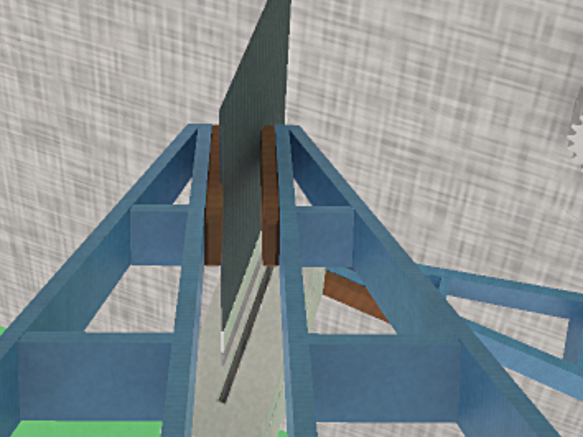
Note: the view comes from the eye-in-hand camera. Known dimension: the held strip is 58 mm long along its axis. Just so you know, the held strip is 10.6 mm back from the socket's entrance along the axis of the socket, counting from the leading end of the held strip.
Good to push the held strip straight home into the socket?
Yes. It's lined up and straight, so guide it straight in.

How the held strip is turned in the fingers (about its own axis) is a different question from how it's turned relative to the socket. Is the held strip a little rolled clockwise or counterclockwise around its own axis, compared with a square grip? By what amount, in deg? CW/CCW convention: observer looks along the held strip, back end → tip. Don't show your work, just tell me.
18.2° clockwise

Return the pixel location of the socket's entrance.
[250, 320]

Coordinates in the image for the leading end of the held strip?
[252, 285]

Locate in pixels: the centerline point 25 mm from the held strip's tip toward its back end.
[254, 188]

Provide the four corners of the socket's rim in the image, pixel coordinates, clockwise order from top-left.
[273, 245], [280, 247], [225, 402], [218, 400]

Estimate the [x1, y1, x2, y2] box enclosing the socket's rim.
[218, 245, 280, 402]

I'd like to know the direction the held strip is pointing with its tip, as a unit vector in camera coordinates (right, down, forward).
[-0.02, 0.70, 0.71]

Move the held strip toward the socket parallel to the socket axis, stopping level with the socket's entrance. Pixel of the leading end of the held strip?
[251, 319]
